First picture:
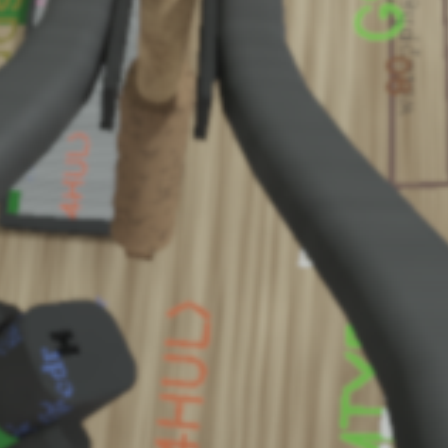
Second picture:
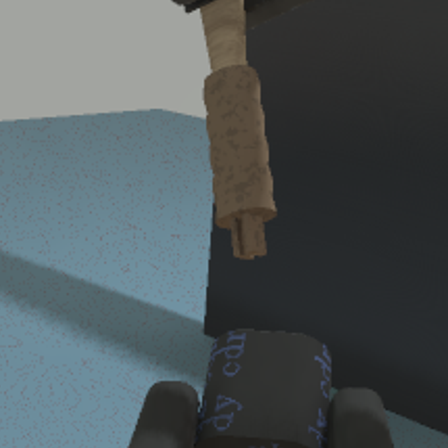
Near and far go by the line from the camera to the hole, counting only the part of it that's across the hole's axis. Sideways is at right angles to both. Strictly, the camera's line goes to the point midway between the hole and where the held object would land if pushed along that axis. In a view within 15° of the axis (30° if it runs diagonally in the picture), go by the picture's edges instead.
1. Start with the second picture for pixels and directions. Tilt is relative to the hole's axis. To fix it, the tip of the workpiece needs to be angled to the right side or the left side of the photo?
It needs to be angled to the left side.
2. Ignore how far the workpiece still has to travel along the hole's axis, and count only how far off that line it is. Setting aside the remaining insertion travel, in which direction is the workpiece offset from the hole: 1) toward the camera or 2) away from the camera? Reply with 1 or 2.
2
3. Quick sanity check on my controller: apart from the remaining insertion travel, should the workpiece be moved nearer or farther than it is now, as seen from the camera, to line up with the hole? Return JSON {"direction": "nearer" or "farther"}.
{"direction": "nearer"}
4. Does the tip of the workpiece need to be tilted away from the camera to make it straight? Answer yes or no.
no
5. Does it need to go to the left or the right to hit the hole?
right
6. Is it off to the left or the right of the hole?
left
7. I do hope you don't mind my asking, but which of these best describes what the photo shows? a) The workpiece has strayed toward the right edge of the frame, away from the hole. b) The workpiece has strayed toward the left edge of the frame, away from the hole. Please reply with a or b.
b
